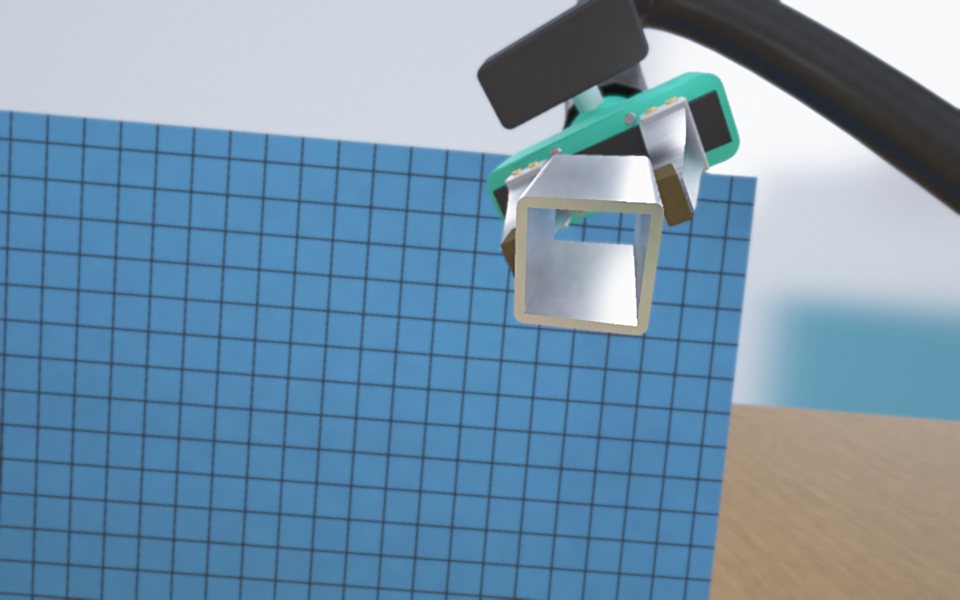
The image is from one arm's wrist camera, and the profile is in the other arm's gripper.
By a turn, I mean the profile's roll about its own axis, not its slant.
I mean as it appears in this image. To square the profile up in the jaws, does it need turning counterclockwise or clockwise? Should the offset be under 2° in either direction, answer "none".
counterclockwise
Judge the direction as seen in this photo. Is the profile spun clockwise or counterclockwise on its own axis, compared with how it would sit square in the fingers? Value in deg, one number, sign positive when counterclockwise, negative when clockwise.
-26
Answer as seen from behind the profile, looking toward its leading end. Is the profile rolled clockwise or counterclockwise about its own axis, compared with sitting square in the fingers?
counterclockwise
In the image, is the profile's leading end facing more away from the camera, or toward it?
toward
